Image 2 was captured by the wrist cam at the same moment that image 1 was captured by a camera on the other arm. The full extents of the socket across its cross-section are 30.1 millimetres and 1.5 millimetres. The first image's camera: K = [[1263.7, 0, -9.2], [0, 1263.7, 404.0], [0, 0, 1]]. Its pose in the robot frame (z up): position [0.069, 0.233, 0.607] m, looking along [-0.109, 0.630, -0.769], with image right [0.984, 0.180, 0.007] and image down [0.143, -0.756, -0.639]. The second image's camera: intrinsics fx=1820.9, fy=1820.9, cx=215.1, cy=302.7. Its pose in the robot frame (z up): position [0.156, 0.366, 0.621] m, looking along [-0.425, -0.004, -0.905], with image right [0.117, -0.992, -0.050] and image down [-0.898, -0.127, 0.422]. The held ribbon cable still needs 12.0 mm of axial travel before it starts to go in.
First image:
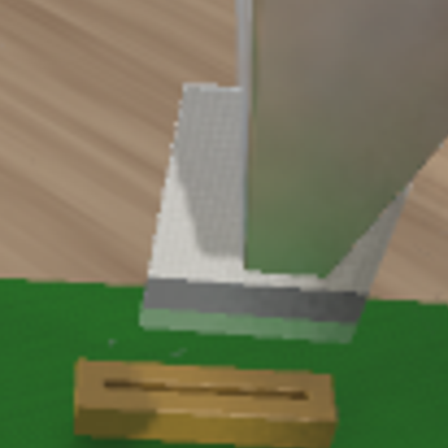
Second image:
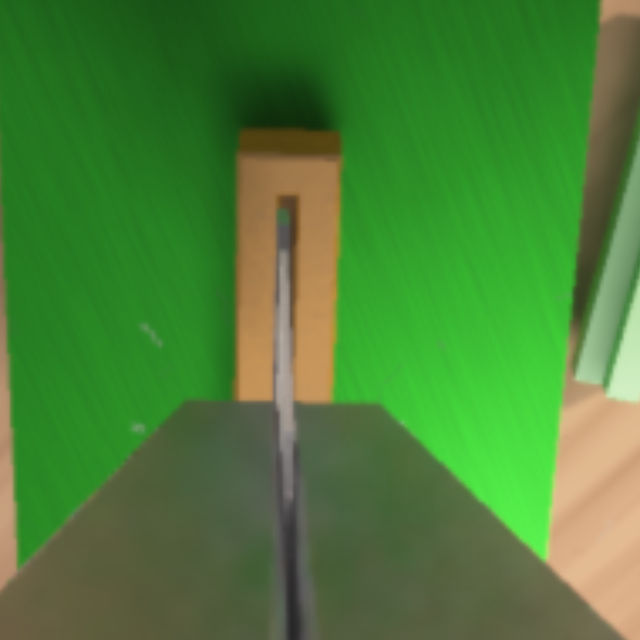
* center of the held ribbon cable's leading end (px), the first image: (244, 332)
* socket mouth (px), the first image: (205, 388)
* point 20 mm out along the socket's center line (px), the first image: (225, 292)
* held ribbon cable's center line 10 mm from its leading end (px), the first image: (258, 283)
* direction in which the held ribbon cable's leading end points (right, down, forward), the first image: [-0.04, 0.62, 0.79]
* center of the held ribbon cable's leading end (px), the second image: (278, 365)
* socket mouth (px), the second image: (284, 343)
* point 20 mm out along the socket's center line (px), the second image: (281, 447)
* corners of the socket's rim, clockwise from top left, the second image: (280, 196), (296, 196), (288, 480), (273, 480)
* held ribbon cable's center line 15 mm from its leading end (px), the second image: (280, 444)
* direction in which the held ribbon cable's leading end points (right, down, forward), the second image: [0.02, -0.39, 0.92]
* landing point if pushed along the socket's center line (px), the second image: (281, 307)
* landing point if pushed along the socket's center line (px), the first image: (230, 387)
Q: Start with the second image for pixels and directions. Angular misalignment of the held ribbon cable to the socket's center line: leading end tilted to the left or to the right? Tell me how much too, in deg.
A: left, 2°
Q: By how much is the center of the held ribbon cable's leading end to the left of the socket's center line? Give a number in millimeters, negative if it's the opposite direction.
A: 0.5
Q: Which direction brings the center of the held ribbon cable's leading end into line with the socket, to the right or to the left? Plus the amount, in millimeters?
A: right, 0.5 mm
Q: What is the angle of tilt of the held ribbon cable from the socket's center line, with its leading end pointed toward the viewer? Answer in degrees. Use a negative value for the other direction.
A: -2
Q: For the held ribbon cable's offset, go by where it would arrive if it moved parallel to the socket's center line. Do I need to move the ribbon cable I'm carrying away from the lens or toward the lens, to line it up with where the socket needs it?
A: I need to move it away from the lens.
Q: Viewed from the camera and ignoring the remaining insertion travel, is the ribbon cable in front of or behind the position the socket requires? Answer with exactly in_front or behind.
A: in_front
